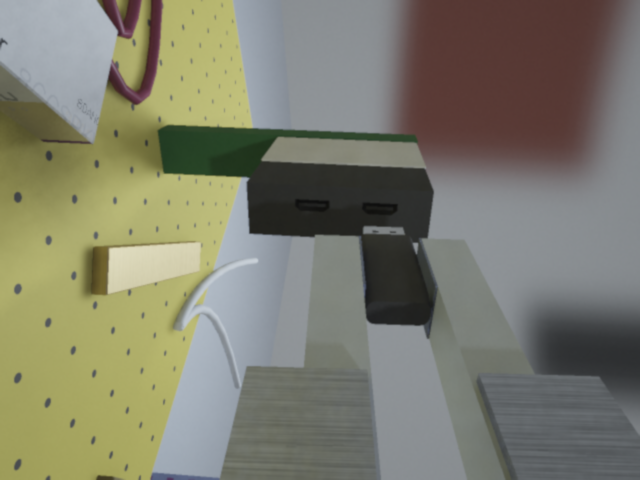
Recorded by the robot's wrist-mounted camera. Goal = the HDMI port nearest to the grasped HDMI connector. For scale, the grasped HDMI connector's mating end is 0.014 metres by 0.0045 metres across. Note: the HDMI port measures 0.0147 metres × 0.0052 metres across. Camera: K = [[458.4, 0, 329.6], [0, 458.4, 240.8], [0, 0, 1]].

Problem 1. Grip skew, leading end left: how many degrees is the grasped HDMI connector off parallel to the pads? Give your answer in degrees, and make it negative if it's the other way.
0
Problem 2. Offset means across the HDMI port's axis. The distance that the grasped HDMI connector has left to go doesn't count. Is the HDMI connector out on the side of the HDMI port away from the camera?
No
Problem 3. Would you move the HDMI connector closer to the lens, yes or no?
No
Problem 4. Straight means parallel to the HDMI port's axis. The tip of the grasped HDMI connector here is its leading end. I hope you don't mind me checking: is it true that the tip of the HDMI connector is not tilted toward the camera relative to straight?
No
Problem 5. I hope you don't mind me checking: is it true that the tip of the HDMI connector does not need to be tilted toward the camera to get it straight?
Yes
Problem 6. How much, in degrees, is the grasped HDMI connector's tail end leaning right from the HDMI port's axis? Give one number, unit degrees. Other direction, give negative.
3
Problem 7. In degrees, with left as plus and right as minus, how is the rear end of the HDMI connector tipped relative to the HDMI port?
-3°
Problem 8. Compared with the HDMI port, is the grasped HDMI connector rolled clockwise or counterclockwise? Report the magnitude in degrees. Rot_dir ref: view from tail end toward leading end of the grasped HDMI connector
0°
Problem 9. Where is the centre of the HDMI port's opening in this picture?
(379, 209)
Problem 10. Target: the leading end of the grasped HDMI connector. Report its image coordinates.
(382, 232)
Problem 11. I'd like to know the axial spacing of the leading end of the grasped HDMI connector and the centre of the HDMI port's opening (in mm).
28.1
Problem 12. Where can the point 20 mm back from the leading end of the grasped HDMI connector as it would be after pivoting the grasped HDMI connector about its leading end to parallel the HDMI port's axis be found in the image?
(384, 258)
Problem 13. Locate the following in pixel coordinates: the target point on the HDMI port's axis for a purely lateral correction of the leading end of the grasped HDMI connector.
(381, 237)
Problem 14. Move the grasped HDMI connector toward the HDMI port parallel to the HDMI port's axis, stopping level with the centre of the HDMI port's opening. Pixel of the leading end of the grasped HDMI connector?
(380, 204)
